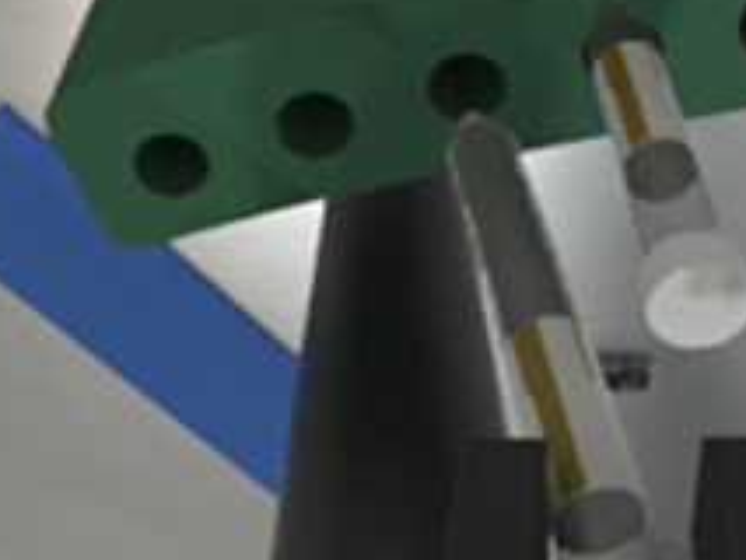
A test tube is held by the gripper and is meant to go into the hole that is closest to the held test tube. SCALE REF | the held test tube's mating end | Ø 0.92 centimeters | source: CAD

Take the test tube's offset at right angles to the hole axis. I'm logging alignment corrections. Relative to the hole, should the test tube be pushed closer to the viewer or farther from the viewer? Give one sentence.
It should be pushed closer to the viewer.
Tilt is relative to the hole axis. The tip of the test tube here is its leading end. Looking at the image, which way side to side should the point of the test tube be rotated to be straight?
Right
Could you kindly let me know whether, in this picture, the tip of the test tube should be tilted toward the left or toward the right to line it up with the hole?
The tip should be tilted toward the right.
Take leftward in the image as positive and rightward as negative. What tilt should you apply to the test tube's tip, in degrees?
-6°
